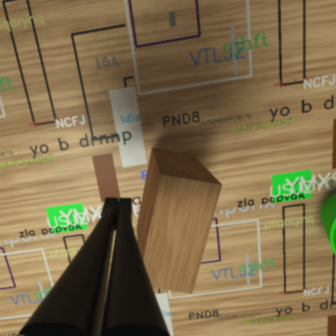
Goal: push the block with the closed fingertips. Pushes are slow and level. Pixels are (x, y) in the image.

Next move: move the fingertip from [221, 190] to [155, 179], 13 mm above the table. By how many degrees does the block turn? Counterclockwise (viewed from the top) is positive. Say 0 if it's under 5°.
48
